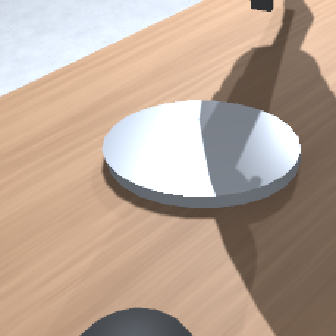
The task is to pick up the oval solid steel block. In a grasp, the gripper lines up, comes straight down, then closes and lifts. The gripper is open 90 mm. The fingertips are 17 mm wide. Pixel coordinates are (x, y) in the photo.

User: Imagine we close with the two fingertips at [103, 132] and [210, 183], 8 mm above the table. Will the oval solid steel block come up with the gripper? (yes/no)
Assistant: no
